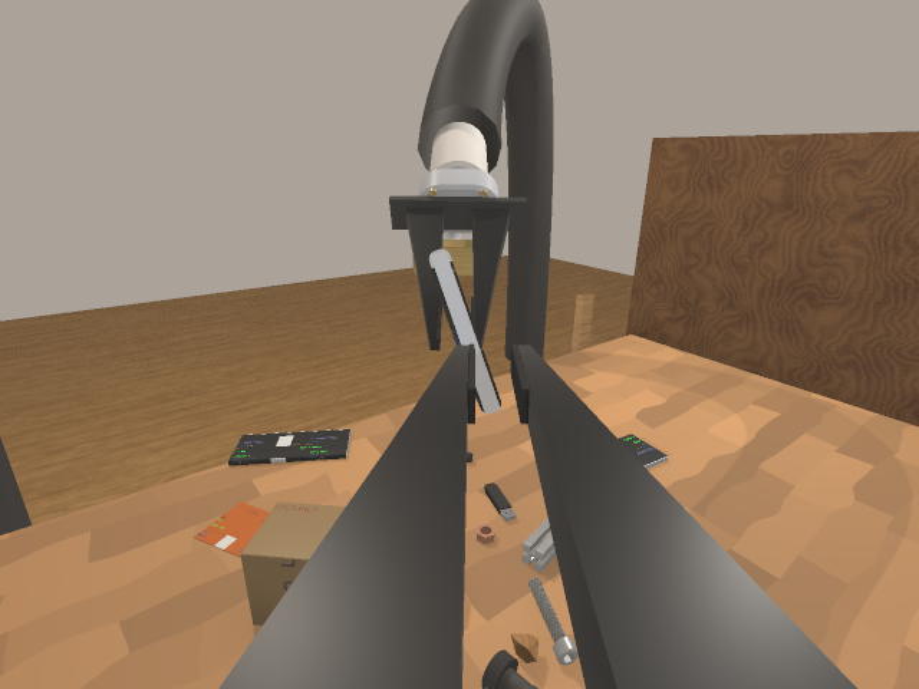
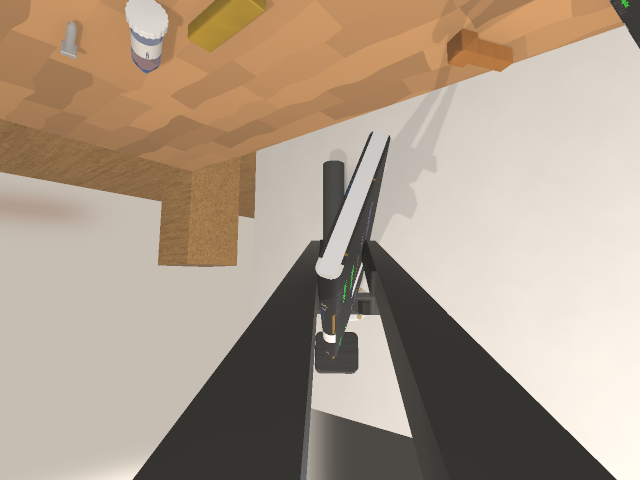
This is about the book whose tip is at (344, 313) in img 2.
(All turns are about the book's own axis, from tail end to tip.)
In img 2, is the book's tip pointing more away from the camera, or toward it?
Away
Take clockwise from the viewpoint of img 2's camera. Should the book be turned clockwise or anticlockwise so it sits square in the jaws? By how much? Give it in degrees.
Anticlockwise, 20°
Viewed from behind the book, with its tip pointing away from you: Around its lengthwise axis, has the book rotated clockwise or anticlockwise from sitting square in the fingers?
Clockwise
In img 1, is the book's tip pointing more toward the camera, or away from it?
Toward
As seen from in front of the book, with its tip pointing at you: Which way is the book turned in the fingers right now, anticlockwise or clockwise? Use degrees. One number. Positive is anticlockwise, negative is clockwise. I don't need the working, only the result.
20
